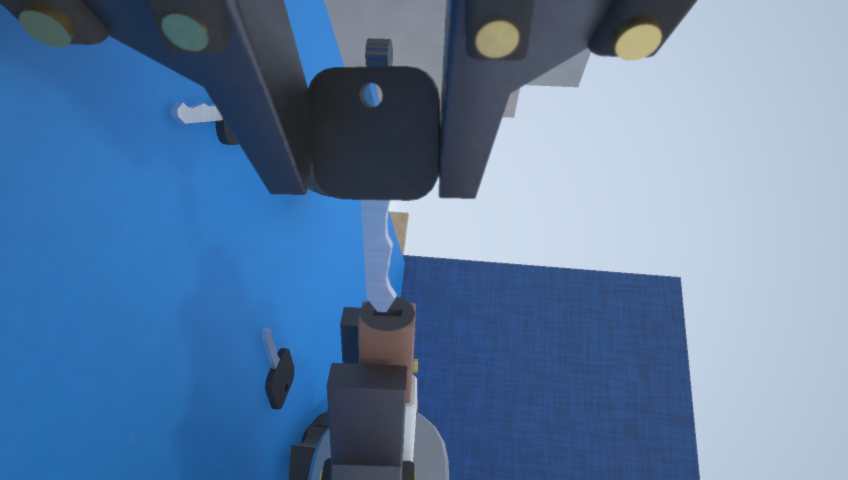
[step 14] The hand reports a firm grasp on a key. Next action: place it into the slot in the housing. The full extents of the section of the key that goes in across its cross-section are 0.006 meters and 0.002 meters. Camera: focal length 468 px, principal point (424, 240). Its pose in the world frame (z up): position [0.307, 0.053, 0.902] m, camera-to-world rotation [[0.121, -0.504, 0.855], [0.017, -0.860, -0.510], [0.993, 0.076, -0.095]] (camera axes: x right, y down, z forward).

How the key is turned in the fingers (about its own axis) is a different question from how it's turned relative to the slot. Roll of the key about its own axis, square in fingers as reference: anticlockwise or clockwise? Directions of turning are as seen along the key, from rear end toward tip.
clockwise

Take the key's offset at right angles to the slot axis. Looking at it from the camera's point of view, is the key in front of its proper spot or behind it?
front

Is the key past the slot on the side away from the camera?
No

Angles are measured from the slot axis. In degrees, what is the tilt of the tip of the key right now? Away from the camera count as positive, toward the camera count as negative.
-12°

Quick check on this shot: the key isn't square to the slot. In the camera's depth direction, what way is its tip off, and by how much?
Toward the camera, 12°

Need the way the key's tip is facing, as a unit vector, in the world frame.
[-0.20, -0.98, 0.05]

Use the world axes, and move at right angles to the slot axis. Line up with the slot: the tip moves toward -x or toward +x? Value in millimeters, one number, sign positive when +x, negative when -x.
6

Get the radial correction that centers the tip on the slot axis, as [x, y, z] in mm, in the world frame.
[5.7, 0.0, 0.0]

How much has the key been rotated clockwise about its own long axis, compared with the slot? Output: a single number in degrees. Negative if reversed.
8

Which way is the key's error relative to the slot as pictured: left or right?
Left

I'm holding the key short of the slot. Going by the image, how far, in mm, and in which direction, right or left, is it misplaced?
1 mm, left

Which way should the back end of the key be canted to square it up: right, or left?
It should be canted right.

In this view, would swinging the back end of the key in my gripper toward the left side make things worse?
Yes

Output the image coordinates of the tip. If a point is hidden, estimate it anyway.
(382, 309)

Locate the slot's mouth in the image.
(387, 312)

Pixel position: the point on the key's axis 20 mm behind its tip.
(378, 215)

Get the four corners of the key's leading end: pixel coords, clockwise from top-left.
(379, 307), (388, 307), (386, 312), (377, 311)

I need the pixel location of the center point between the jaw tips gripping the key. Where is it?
(375, 159)

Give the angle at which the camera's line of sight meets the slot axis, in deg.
50

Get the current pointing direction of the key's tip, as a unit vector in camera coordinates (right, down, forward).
[0.01, 0.95, 0.32]

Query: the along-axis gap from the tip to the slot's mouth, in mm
5

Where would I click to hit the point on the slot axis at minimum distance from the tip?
(388, 292)

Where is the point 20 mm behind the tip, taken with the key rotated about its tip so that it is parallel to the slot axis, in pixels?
(383, 223)

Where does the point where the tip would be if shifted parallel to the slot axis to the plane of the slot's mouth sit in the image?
(382, 329)
